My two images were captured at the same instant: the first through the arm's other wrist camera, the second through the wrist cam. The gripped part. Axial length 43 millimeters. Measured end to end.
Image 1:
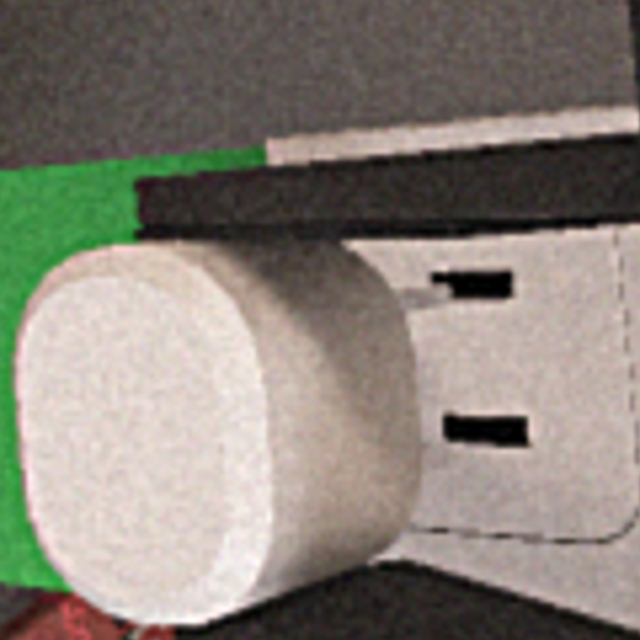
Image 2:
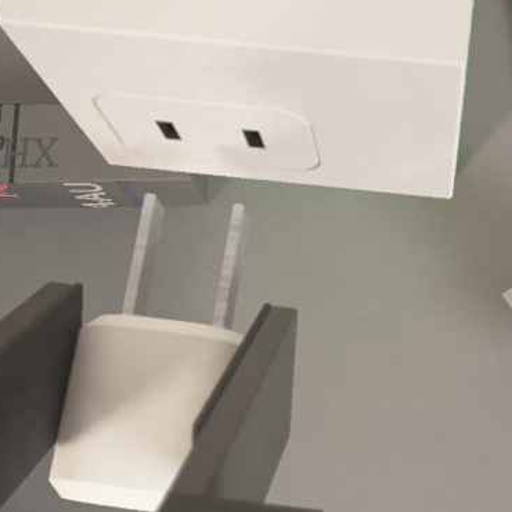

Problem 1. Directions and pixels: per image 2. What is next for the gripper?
It's lined up and straight, so slide it straight in.

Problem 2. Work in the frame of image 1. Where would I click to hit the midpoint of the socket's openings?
[478, 357]

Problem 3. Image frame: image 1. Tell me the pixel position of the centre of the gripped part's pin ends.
[421, 372]

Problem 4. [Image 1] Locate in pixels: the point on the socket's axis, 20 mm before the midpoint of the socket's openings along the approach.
[361, 385]

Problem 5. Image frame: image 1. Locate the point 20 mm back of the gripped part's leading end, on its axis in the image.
[297, 398]

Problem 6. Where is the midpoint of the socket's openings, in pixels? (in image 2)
[211, 134]

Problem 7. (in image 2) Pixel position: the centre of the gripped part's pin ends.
[198, 204]

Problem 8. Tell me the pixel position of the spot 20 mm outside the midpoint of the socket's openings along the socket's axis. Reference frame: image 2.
[189, 265]

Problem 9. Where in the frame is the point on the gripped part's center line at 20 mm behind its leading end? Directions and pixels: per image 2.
[174, 339]

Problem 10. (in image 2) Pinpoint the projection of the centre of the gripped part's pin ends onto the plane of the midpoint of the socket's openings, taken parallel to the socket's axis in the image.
[210, 133]

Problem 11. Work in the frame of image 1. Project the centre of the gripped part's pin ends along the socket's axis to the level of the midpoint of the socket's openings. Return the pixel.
[483, 357]

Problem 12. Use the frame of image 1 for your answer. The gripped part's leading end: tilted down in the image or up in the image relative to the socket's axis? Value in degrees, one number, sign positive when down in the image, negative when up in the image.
0
